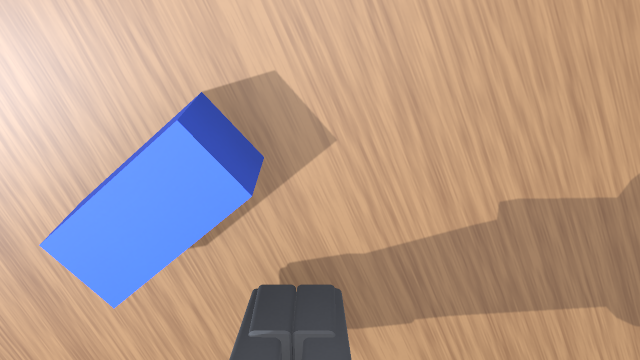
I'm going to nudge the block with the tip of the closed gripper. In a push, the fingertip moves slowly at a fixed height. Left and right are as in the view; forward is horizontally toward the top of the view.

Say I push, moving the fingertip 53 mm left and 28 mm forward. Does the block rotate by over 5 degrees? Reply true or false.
true

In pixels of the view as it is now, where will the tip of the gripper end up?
(87, 226)

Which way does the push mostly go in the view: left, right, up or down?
left

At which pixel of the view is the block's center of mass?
(158, 198)

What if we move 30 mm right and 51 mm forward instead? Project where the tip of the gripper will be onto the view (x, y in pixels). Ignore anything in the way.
(418, 141)
